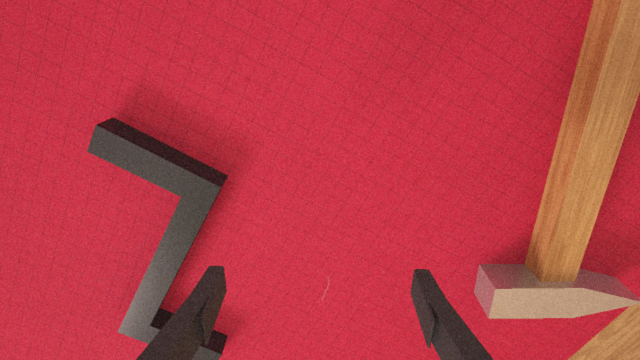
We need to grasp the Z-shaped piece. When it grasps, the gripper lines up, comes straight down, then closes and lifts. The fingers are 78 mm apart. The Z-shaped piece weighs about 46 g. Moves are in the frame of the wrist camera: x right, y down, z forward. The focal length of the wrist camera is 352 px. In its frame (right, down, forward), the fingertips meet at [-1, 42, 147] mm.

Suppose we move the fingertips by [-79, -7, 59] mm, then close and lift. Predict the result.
It's held firmly, and lifts cleanly.

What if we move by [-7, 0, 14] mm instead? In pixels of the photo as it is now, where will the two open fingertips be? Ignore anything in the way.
[218, 270] and [389, 273]
